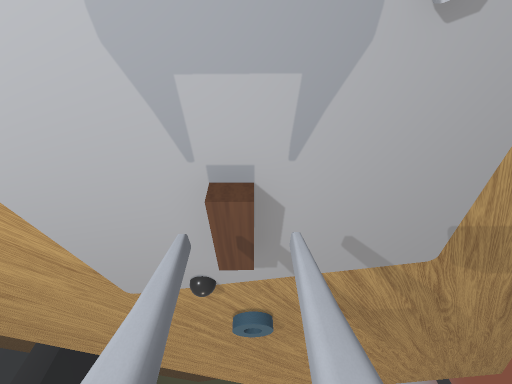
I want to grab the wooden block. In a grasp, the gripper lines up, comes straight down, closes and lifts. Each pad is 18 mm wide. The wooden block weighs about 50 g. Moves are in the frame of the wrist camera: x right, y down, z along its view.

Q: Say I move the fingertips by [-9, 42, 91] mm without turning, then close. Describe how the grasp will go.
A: It's held firmly, and lifts cleanly.

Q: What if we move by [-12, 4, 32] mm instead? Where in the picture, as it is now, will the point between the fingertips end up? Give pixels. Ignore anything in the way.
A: [228, 236]

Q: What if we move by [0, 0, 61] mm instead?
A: [244, 225]

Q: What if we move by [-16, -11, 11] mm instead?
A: [219, 221]

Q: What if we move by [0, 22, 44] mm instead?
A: [243, 253]
